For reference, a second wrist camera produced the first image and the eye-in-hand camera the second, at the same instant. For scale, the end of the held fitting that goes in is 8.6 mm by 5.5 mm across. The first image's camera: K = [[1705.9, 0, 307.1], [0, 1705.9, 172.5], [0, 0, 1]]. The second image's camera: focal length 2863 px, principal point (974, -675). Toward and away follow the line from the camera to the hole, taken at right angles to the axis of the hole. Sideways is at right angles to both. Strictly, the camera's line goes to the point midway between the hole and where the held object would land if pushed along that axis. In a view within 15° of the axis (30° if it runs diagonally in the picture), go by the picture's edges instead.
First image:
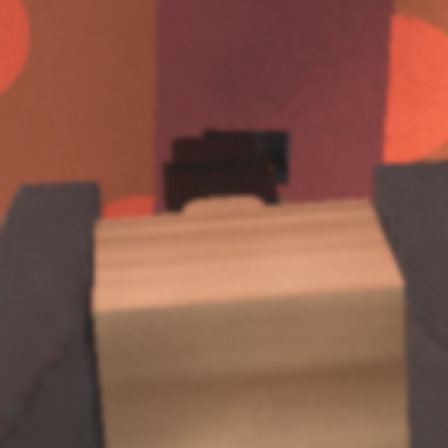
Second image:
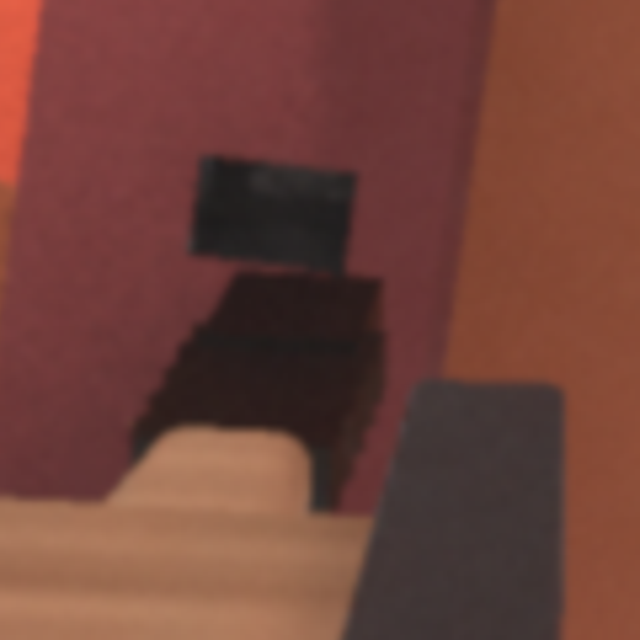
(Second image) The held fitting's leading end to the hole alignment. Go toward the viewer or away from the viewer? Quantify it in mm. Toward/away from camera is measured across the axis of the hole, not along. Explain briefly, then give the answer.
The second image: tip at (309, 316), hole at (272, 214)
The first image: tip at (213, 158), hole at (246, 158)
Let g be the gap along the axis, d the offset away from the second image's camera, and s the offset to the right in the second image
s ≈ 4.4 mm
In the second image it looks 4.4 mm out along the axis: 0.41 g + 0.91 d - 0.03 s = 4.4
In the first image it looks -0.3 mm out along the axis: 0.32 g - 0.88 d - 0.35 s = -0.3
Solving: g = 7.8 mm, d = 1.4 mm
Answer: Toward, 1.4 mm
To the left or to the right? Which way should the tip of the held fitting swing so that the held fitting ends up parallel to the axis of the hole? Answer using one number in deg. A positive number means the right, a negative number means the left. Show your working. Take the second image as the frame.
Tip at (309, 316)
30 mm back along its center line: (176, 588)
If it were straight, that would be at (203, 591)
The difference has a component of 26.5 px to the left
At about 21.09 px/mm, that's 26.5 / 21.09 = 1.3 mm
Its rear end leans asin(1.3 / 30) = 2° that way, so its tip points to the right
Answer: -2
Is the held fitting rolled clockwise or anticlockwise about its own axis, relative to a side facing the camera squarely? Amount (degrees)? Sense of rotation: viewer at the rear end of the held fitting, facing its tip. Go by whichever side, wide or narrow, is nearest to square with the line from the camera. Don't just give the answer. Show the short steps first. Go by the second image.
Across its tip, its midline runs from (238, 313) to (380, 320)
Square to the camera, that would run from (245, 287) to (373, 346)
So it's rolled about 23° anticlockwise
Answer: Anticlockwise, 23°
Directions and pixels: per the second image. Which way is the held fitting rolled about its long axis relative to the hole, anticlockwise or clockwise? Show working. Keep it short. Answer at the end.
Across its tip, its midline runs from (238, 313) to (380, 320)
Matched to the hole, that would run from (239, 307) to (379, 326)
So it's rolled about 5° anticlockwise
Answer: Anticlockwise
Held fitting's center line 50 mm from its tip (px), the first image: (249, 362)
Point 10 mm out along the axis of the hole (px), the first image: (249, 188)
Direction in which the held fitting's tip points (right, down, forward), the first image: [-0.11, -0.33, 0.94]
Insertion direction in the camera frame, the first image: [-0.06, -0.33, 0.94]
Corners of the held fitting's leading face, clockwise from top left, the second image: (240, 269), (382, 277), (378, 363), (237, 356)
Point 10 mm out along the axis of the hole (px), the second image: (240, 284)
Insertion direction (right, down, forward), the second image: [-0.06, -0.09, 0.99]
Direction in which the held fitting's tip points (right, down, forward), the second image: [-0.02, -0.09, 1.00]
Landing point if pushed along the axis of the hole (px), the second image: (331, 261)
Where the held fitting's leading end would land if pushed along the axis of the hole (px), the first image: (212, 135)
